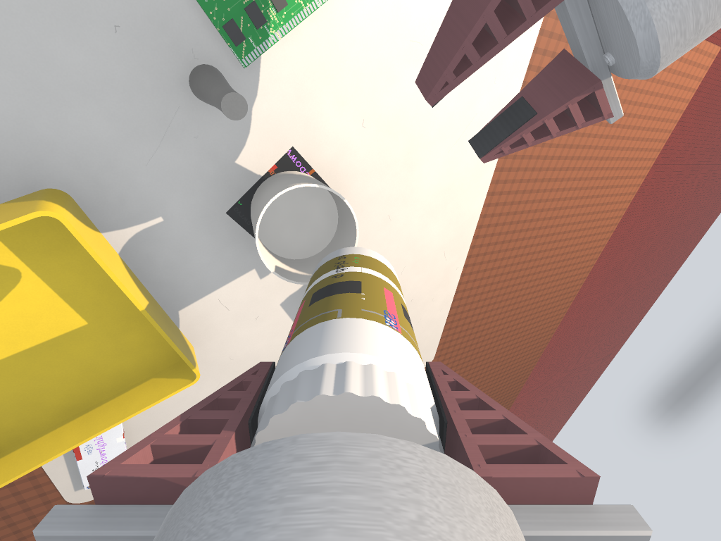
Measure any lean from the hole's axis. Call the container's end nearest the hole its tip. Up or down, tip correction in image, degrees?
Up 3°
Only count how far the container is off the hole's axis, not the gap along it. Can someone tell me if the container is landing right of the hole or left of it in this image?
It's landing right of it.
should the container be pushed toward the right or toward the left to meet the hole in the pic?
toward the left
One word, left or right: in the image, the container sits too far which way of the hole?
right
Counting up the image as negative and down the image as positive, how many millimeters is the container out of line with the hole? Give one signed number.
+29.3 mm
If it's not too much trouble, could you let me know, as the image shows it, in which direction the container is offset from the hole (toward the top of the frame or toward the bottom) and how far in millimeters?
Toward the bottom of the frame, 29.3 mm
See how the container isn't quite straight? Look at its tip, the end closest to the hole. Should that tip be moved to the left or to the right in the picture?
Left
